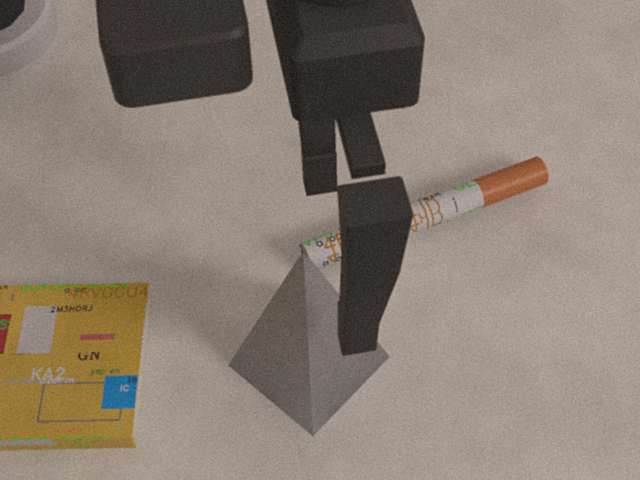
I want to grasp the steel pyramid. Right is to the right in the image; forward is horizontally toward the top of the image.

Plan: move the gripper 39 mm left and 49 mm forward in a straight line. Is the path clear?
No.
